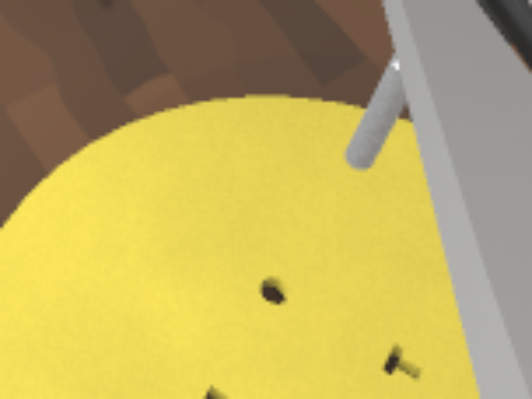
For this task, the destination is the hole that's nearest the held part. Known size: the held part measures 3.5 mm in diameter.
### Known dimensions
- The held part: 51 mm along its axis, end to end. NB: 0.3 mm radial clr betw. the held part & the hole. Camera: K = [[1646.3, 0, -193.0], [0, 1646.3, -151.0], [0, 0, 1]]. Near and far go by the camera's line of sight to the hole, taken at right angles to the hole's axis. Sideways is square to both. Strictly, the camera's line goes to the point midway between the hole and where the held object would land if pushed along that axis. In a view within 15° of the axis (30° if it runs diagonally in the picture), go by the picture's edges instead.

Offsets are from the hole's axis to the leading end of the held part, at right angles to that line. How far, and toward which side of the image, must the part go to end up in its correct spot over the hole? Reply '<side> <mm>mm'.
left 1.9mm

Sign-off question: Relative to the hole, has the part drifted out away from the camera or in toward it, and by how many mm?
In toward the camera, 1.4 mm

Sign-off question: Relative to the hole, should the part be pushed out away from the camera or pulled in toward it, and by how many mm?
Out away from the camera, 1.4 mm
